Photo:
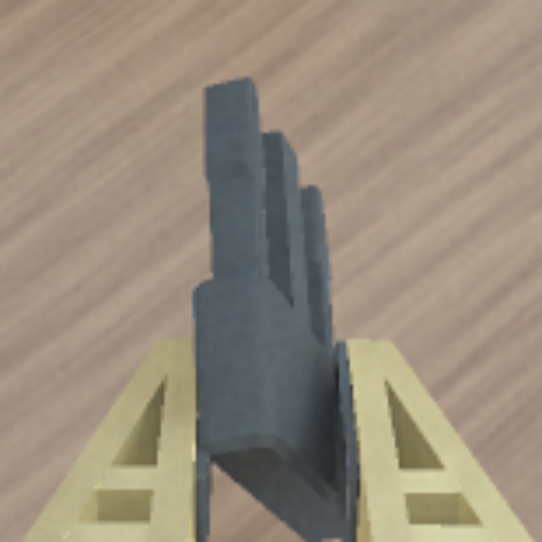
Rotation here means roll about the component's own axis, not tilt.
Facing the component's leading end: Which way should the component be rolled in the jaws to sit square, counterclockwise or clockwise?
counterclockwise
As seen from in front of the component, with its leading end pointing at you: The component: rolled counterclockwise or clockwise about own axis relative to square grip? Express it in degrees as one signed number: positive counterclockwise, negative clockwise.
-20
